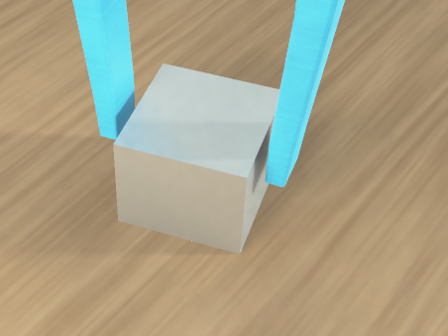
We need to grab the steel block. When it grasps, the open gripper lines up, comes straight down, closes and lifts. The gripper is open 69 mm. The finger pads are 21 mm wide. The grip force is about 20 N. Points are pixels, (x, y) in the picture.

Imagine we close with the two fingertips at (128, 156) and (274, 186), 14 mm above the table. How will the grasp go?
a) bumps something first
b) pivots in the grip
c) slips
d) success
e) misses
d
